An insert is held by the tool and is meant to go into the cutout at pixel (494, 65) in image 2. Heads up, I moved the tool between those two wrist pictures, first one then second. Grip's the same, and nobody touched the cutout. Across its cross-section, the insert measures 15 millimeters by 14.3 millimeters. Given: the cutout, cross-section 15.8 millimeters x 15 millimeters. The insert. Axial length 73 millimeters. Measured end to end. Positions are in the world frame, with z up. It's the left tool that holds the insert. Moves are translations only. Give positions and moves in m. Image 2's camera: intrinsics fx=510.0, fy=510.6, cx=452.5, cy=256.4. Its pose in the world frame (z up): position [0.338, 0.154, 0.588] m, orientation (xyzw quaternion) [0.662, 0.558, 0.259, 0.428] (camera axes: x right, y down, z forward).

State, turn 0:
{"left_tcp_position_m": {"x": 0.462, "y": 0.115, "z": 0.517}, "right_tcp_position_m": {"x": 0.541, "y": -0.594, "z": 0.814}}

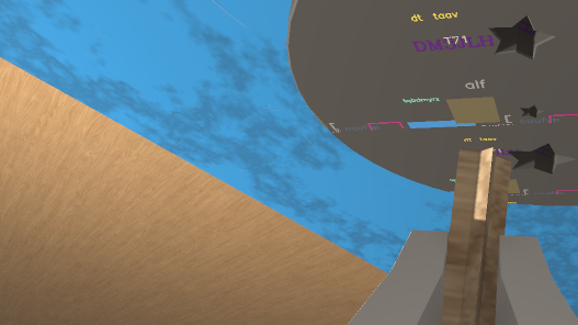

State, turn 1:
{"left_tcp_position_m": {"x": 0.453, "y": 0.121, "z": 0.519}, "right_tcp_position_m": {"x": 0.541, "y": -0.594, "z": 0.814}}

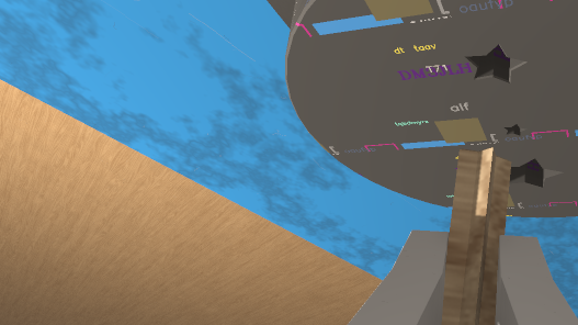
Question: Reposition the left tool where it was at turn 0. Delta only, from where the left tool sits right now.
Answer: {"x": 0.009, "y": -0.006, "z": -0.002}
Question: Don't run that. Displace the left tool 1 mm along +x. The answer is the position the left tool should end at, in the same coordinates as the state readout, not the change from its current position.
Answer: {"x": 0.454, "y": 0.121, "z": 0.519}
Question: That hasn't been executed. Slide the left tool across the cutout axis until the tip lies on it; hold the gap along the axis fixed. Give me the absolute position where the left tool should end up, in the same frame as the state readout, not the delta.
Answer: {"x": 0.448, "y": 0.124, "z": 0.520}
